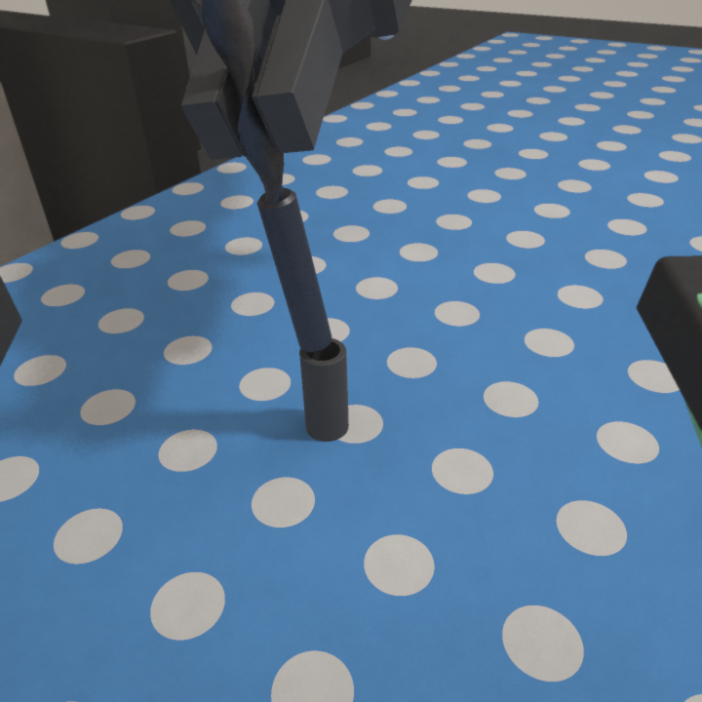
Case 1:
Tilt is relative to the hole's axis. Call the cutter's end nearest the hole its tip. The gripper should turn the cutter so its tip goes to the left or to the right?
So the tip goes to the left.
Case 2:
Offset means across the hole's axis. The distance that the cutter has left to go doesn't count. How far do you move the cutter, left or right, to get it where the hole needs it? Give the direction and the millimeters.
2 mm right
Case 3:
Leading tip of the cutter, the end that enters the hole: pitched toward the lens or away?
Away
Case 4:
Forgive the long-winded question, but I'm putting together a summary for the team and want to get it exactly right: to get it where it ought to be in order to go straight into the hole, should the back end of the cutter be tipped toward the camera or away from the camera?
Away
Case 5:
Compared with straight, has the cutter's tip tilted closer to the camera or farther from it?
Farther from the camera.
